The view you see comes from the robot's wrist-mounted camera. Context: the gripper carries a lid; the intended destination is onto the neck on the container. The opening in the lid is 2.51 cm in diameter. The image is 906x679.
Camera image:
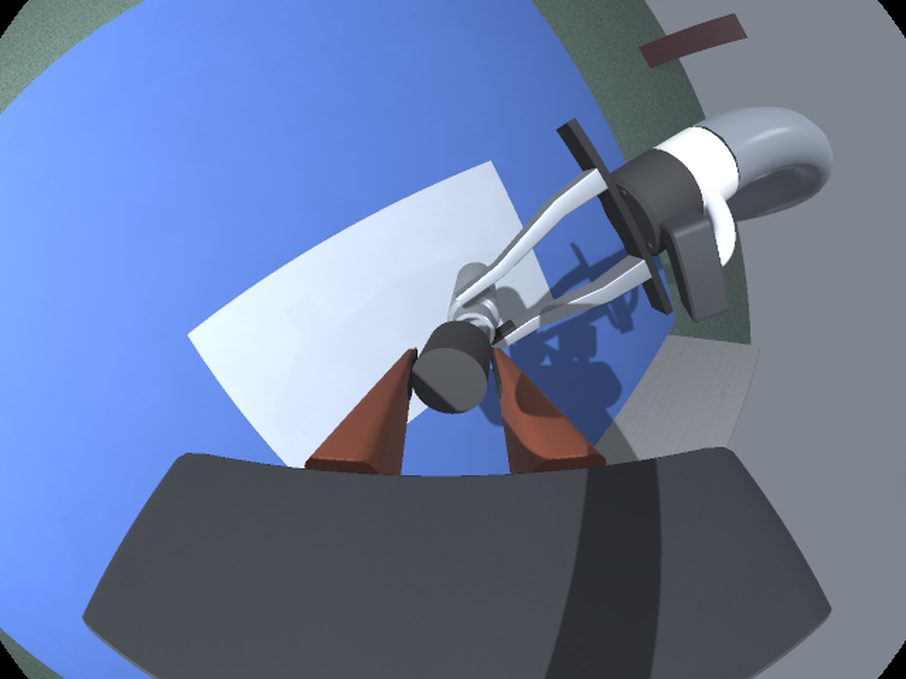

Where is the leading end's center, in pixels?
(459, 350)

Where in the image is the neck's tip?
(472, 334)

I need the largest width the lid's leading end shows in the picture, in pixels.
65 px

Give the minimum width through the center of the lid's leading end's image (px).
57 px

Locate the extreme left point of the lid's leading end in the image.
(427, 346)

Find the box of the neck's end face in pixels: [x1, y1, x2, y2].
[451, 314, 493, 352]

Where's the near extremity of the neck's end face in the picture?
(474, 314)

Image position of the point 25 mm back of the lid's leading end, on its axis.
(449, 379)

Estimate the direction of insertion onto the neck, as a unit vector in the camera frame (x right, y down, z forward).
[0.08, -0.43, 0.90]

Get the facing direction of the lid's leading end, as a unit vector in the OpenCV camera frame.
[0.17, -0.41, 0.90]

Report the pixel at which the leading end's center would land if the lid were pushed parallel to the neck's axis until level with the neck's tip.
(462, 324)

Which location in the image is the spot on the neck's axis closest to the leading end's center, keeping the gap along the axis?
(471, 360)

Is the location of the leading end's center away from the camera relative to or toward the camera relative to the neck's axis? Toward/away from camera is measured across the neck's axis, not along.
Toward

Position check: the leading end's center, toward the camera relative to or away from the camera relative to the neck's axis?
Toward

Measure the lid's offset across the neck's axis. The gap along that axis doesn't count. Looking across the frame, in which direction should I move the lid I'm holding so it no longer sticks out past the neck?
To the right.

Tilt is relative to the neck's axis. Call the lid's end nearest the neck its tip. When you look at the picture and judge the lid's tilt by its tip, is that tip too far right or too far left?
The tip is too far right.
